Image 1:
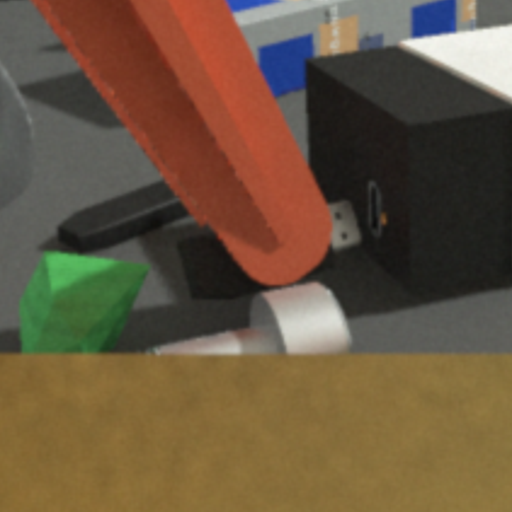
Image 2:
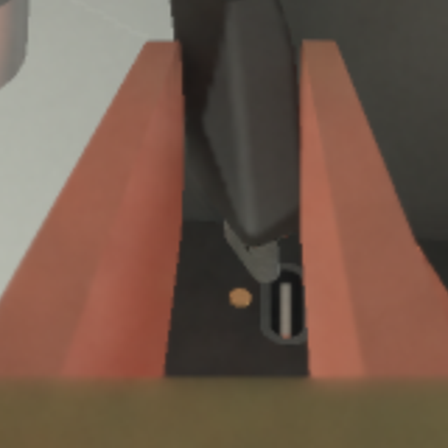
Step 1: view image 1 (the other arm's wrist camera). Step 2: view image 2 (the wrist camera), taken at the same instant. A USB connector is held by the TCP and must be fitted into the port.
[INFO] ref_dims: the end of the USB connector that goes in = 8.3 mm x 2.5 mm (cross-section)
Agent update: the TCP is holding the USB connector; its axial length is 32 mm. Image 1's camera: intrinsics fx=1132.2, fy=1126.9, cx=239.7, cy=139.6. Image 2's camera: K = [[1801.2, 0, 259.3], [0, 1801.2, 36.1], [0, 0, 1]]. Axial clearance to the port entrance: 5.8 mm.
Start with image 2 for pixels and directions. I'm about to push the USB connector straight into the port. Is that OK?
Not yet. Swing the USB connector's rear end 10.0° to the right, pivoting on its tip. Twist it 26.5° clockwise, as seen from its rear end. Move the USB connector 3.8 mm to the right and 0.5 mm away from the viewer. Then push it straight in.
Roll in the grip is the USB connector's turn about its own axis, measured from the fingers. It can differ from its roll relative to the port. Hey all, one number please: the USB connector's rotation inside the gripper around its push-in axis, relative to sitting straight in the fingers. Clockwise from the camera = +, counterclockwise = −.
-26.1°
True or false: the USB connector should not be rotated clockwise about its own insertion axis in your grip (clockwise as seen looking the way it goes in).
False
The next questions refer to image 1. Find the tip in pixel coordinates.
(353, 222)
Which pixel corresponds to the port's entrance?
(374, 209)
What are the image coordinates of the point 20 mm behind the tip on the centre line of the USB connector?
(254, 250)
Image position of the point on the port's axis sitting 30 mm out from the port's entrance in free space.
(216, 238)
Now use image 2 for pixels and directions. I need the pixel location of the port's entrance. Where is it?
(286, 303)
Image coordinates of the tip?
(252, 255)
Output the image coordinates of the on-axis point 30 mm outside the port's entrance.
(327, 51)
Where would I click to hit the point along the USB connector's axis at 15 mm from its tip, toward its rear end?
(240, 130)
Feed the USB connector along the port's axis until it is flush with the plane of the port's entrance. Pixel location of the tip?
(246, 300)
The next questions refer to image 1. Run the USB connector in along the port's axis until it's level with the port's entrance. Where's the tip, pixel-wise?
(383, 216)
